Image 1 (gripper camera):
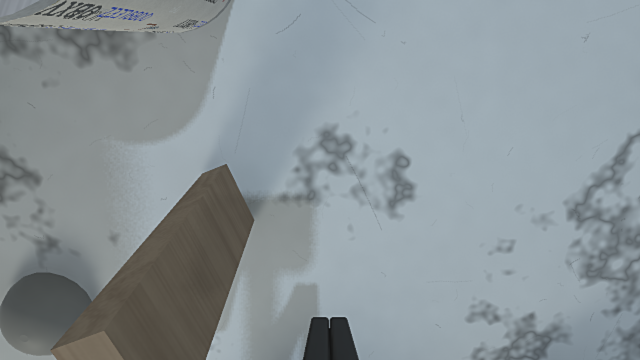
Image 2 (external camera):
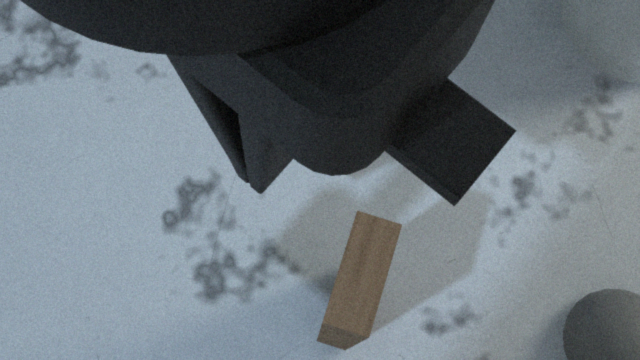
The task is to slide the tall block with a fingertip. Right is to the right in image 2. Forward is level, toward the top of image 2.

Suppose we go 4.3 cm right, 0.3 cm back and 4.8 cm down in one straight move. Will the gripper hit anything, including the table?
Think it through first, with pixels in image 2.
Path of the gripper's tip: (267, 163) to (380, 204)
Height above the table: 9.5 cm to 4.7 cm
Nothing is in the way.
Answer: No.
